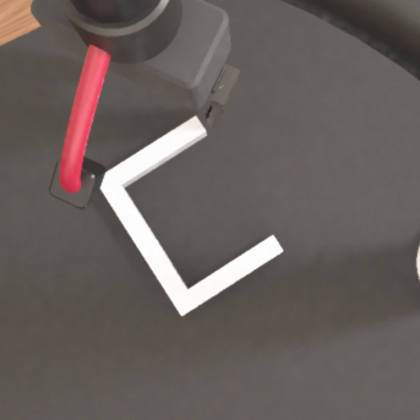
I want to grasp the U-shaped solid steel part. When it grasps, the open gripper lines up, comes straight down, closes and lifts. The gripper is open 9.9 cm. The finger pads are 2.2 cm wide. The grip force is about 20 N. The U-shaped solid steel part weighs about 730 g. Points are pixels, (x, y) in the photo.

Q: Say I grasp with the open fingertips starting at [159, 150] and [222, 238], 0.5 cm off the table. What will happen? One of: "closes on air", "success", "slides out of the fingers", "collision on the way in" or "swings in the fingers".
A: collision on the way in
